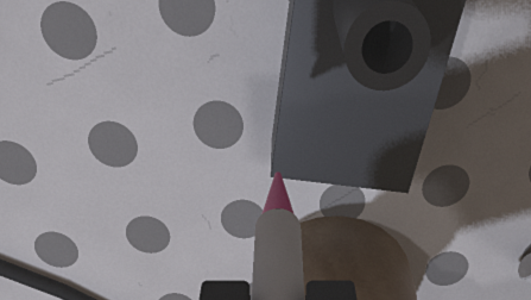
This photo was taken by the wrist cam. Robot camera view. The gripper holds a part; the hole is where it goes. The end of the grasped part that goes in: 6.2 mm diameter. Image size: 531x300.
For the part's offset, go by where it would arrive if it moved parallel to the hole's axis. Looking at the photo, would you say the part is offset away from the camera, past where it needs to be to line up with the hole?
Yes
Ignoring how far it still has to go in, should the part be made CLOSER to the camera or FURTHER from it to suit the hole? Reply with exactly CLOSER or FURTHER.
CLOSER
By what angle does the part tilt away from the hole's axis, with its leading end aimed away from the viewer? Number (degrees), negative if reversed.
-0.1
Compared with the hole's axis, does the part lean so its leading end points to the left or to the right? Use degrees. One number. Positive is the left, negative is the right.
+0.2
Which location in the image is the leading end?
(277, 174)
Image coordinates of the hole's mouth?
(387, 47)
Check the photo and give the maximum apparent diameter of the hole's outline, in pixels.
55
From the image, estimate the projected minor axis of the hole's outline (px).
49
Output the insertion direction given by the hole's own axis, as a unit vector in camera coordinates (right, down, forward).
[0.00, -0.63, 0.78]
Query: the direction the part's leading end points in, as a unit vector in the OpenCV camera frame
[0.00, -0.63, 0.78]
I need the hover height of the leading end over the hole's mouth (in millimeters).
1.8
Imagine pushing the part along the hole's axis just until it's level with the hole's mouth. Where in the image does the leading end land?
(278, 170)
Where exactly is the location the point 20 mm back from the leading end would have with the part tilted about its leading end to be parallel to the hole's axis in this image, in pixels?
(277, 234)
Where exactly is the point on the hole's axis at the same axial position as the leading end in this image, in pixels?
(388, 51)
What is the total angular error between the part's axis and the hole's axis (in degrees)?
0.2
